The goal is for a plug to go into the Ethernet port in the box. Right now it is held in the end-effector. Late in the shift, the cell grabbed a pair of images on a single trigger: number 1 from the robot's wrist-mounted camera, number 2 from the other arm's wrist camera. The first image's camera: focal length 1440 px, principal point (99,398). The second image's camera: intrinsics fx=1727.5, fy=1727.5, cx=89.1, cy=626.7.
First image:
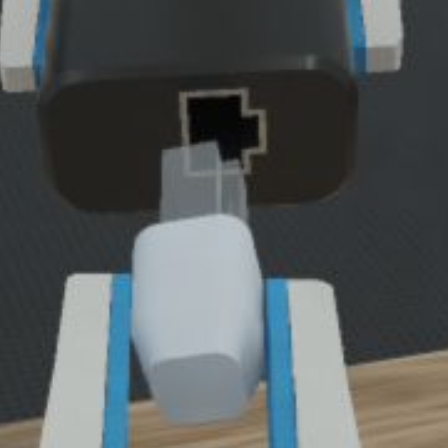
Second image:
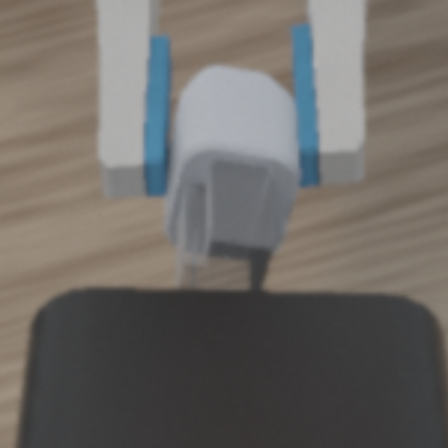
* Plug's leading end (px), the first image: (198,181)
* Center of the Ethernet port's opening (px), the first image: (215,133)
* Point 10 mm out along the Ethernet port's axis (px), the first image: (216,182)
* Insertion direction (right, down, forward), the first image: [0.05, -0.74, 0.67]
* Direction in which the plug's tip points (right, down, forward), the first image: [0.05, -0.74, 0.67]
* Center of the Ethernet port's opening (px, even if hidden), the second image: (210,366)
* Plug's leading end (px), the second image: (231,288)
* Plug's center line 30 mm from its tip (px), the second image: (231,133)
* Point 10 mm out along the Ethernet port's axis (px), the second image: (210,306)
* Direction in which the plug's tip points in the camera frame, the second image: [-0.05, 0.74, -0.68]
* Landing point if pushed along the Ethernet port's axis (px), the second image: (231,356)
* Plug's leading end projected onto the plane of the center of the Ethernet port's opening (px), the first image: (198,125)
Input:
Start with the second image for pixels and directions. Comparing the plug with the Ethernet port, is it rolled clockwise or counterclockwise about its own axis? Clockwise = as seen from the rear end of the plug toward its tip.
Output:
Counterclockwise
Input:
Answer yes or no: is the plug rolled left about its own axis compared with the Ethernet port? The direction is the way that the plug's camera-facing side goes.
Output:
No
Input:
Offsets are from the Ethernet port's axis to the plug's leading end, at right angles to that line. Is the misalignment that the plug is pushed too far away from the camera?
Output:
No
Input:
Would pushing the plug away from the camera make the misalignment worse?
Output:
No
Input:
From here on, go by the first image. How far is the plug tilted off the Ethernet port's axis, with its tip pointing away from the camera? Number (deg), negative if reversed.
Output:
0
